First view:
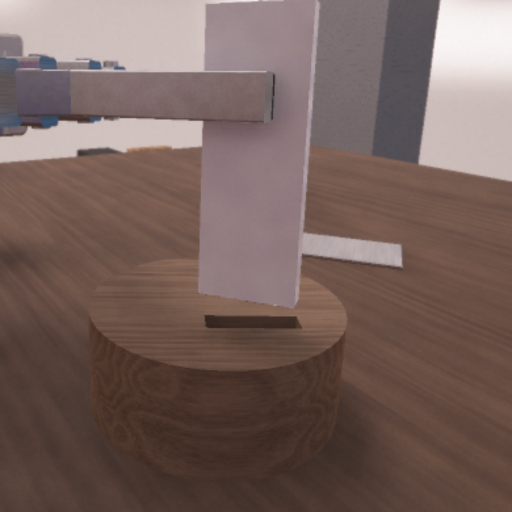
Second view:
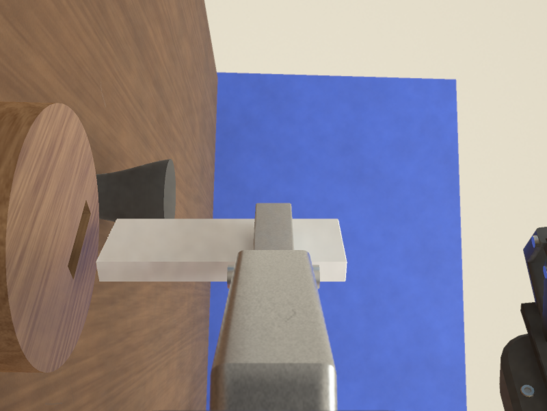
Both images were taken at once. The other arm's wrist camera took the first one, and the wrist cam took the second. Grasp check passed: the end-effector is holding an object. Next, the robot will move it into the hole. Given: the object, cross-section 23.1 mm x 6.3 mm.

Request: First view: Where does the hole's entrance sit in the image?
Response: (252, 321)
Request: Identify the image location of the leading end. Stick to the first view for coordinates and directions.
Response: (247, 296)
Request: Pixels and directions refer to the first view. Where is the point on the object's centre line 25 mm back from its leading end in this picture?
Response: (252, 194)
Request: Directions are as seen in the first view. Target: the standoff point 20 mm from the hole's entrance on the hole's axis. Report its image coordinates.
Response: (256, 245)
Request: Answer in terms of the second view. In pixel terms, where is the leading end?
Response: (107, 248)
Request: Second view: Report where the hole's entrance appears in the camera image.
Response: (79, 238)
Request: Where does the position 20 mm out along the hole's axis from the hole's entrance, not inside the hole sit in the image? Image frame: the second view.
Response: (150, 239)
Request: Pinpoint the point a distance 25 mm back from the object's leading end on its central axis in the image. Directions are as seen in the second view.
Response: (195, 248)
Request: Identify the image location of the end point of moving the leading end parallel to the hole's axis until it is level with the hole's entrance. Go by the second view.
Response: (80, 247)
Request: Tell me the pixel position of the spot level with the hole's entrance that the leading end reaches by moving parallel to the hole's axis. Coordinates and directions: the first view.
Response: (246, 325)
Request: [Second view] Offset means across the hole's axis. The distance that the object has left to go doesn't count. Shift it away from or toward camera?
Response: Toward
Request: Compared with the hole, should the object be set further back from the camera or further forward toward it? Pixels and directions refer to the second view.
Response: Further forward
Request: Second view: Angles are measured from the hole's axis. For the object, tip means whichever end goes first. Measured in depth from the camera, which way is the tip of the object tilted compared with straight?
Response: Away from the camera
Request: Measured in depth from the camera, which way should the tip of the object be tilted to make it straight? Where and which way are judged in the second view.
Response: Toward the camera
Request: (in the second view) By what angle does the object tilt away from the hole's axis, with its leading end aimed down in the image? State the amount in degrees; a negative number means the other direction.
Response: 1
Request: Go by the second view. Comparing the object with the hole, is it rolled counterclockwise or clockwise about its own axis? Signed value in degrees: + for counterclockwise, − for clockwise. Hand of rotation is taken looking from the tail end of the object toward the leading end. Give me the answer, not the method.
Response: -22
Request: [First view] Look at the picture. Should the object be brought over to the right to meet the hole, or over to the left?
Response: right
